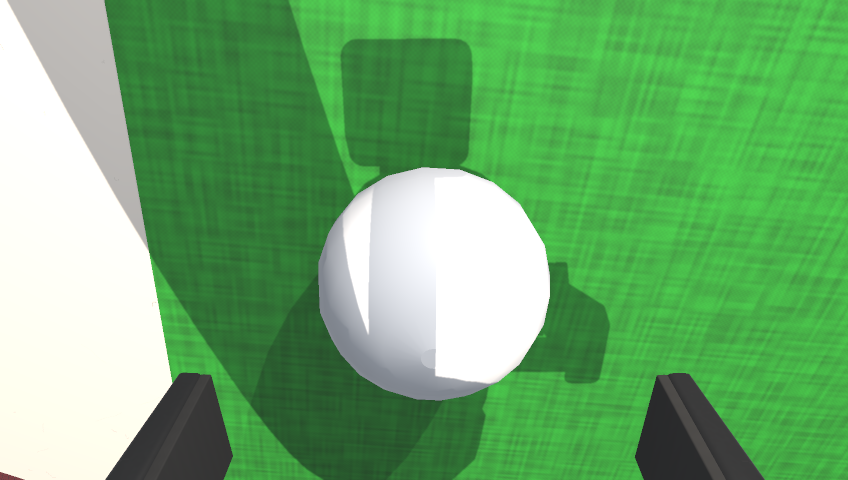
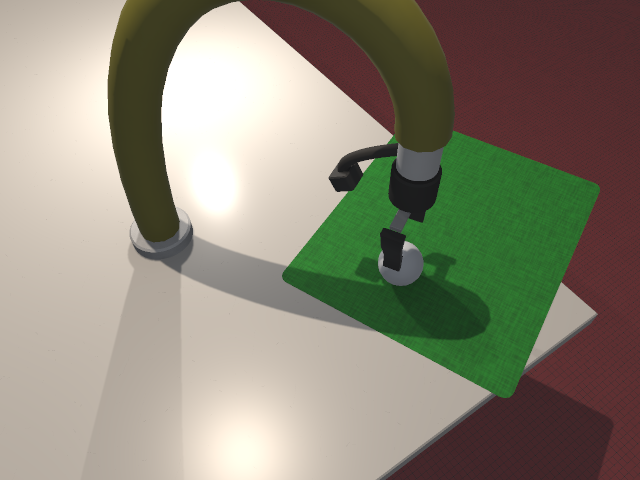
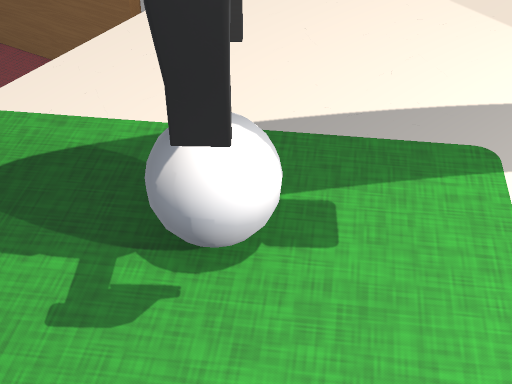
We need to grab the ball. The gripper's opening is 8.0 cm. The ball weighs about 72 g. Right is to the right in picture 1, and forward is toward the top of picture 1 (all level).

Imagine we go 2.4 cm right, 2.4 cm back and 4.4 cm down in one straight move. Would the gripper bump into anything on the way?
Yes
